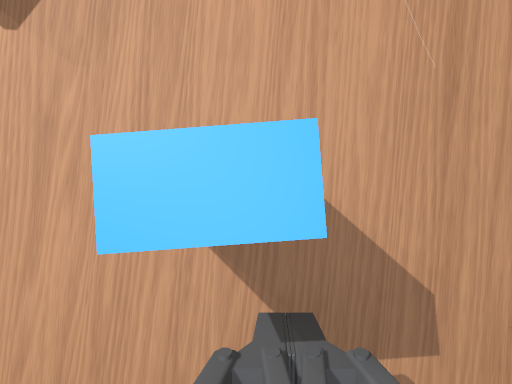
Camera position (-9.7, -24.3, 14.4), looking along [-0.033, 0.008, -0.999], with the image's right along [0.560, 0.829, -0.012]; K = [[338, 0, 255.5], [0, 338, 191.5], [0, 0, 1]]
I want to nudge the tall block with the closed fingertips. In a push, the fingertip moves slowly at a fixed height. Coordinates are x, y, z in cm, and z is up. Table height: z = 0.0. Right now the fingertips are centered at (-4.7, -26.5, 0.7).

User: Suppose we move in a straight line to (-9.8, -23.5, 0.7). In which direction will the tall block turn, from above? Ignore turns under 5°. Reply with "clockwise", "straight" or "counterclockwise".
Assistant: counterclockwise

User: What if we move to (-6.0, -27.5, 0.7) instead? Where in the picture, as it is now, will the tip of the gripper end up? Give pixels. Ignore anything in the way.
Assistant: (246, 322)

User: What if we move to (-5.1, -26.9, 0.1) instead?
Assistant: (270, 328)

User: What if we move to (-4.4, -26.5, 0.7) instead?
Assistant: (290, 343)

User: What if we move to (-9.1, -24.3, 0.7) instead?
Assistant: (269, 213)
